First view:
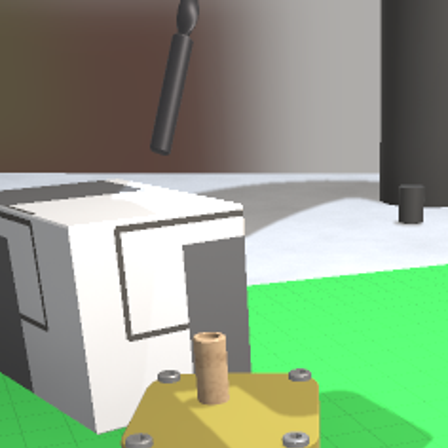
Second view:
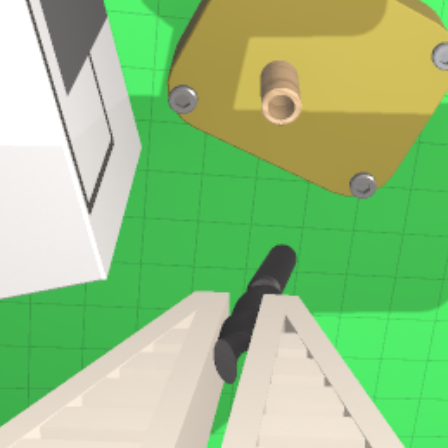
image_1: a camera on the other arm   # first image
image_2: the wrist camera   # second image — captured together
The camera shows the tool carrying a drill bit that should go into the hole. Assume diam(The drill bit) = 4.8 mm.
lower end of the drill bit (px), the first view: [159, 152]
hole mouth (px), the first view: [209, 336]
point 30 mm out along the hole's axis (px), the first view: [200, 216]
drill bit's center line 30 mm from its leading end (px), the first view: [187, 18]
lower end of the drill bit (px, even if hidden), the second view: [282, 258]
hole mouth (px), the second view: [281, 107]
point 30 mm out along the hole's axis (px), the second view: [286, 172]
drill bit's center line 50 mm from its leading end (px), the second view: [236, 341]
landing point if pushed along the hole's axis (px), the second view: [276, 144]
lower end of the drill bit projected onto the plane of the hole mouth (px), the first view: [176, 340]
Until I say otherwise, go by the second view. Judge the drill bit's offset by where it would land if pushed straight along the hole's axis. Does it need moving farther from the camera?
No.
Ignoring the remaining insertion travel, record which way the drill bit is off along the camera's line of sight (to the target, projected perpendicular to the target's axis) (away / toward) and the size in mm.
Away, 8.5 mm
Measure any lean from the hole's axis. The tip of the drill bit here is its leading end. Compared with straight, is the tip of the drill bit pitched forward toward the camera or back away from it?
The tip is pitched back away from the camera.
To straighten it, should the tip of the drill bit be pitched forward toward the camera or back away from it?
The tip should be pitched forward toward the camera.
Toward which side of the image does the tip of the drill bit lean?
Right
